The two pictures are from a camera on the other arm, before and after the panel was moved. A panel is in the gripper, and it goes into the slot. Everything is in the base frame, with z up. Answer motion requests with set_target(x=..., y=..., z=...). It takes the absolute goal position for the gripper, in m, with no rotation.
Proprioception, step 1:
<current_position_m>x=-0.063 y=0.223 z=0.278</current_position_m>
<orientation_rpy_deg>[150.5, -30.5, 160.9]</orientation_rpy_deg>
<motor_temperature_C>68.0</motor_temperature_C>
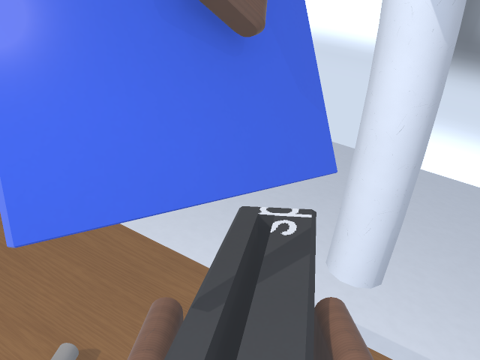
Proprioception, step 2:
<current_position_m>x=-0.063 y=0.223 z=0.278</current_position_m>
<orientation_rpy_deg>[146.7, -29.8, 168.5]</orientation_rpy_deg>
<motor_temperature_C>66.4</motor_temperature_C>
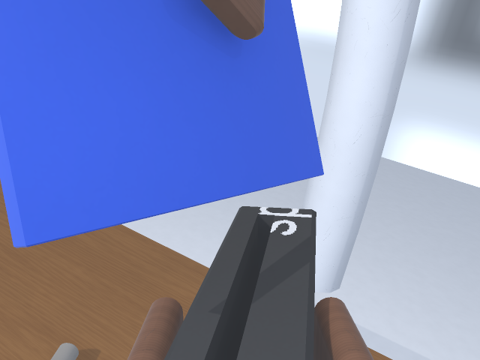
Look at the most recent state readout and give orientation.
[146.7, -29.8, 168.5]
